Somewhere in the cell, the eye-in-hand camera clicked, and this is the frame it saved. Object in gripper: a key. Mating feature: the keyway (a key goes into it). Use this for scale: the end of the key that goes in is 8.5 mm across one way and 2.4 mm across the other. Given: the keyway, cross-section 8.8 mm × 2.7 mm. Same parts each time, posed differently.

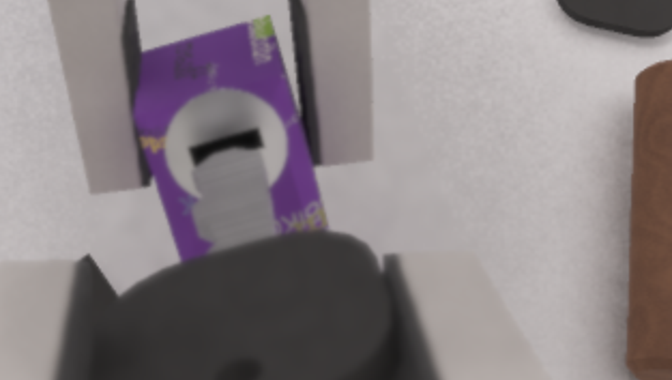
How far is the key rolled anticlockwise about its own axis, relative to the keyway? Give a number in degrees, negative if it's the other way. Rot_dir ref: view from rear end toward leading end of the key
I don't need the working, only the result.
0.0

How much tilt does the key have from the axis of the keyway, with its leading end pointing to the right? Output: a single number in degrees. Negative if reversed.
0.0

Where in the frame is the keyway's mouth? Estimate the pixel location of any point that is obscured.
[226, 147]

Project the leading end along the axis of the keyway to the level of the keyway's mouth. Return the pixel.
[225, 147]

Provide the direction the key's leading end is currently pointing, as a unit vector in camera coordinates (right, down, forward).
[-0.02, -0.20, 0.98]

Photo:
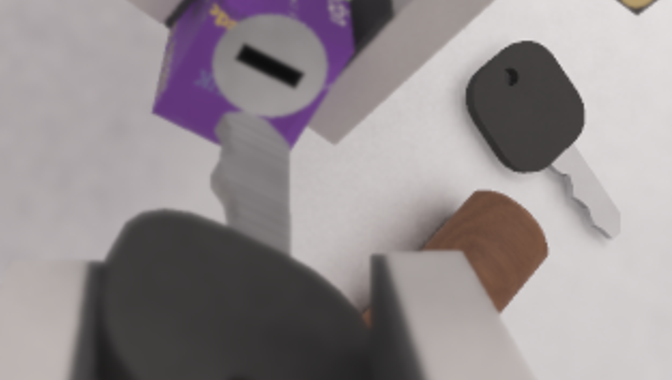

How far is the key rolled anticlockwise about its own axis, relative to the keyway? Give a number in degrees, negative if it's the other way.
0.3

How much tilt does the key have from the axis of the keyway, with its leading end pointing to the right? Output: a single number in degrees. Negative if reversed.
-0.3

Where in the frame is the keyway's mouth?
[269, 66]

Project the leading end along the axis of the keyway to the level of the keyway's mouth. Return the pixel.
[255, 60]

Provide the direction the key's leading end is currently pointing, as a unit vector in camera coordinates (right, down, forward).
[0.05, -0.33, 0.94]

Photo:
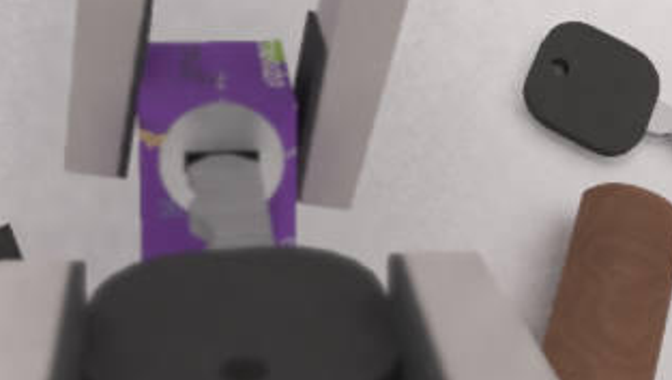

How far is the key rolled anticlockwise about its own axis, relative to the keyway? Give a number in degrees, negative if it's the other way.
2.4

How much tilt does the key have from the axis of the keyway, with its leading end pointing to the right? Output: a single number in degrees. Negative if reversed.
-0.8

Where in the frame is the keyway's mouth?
[221, 161]

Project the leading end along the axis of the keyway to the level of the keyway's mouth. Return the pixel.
[221, 161]

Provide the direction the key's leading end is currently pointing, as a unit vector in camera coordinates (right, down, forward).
[-0.04, -0.18, 0.98]

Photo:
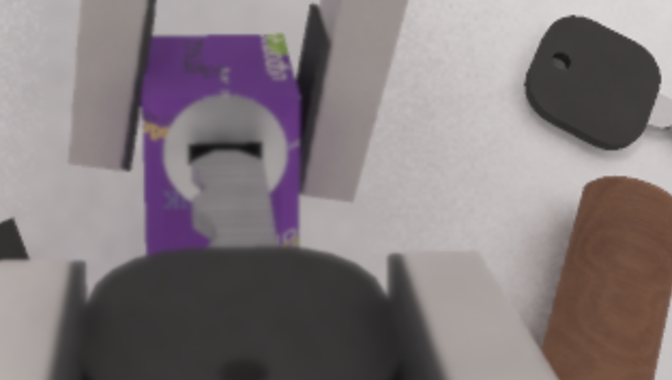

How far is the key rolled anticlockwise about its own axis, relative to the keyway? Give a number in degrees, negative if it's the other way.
0.0

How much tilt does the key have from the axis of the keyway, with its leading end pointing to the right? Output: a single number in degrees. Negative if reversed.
0.0

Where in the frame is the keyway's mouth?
[225, 153]

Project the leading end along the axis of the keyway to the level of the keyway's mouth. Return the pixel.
[225, 153]

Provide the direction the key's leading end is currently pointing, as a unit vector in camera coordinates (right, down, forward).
[-0.02, -0.20, 0.98]

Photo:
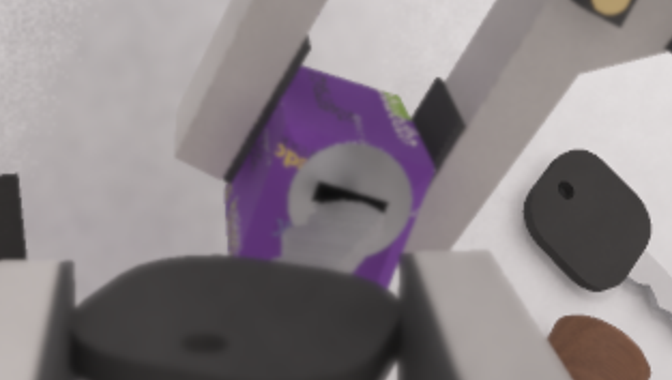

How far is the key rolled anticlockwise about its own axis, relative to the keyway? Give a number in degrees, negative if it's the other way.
19.3

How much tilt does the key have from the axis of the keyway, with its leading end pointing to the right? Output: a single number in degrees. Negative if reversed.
19.2

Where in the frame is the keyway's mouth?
[350, 201]

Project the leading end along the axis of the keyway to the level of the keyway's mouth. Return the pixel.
[350, 201]

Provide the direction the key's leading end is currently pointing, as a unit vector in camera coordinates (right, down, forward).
[0.37, -0.03, 0.93]

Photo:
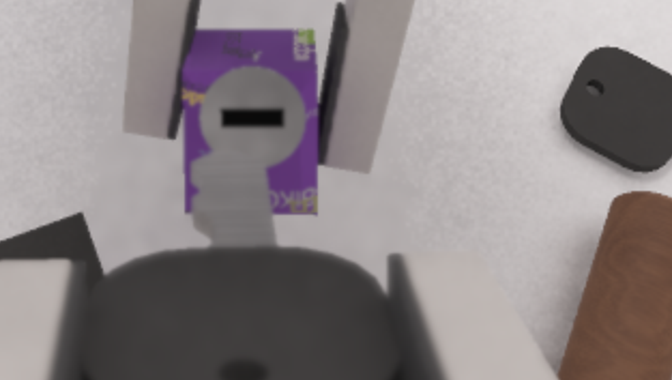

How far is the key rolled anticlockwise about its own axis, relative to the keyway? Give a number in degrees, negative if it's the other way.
0.0

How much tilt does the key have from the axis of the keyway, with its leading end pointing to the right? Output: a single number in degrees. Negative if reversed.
-5.0

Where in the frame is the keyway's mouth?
[252, 117]

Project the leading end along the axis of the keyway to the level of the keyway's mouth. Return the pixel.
[235, 96]

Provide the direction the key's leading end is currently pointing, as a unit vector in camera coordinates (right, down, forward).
[-0.02, -0.20, 0.98]

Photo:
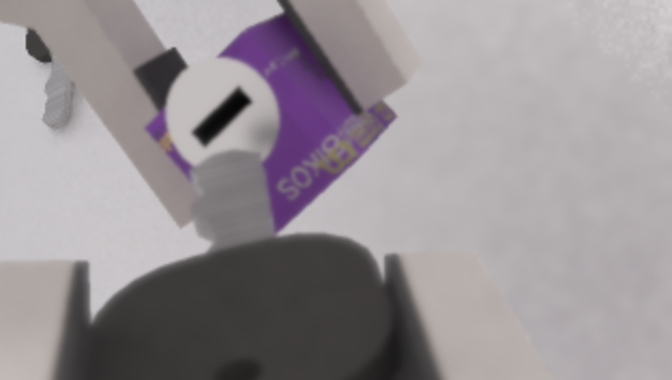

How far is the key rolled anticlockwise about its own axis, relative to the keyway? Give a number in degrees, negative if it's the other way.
-32.2

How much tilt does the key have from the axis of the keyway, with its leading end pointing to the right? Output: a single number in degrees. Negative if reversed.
-19.7

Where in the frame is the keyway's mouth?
[221, 117]

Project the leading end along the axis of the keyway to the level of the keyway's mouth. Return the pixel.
[243, 147]

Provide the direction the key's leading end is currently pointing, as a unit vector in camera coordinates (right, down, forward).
[-0.02, -0.20, 0.98]
